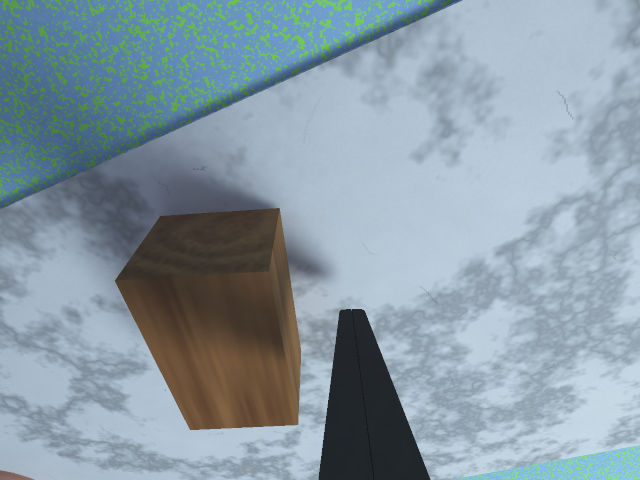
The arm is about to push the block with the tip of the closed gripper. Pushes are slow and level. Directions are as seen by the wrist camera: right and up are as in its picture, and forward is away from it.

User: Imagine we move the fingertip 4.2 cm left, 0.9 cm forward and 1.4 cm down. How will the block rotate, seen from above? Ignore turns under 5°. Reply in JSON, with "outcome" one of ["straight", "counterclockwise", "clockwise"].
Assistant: {"outcome": "clockwise"}

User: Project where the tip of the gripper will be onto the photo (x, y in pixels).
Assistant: (238, 346)
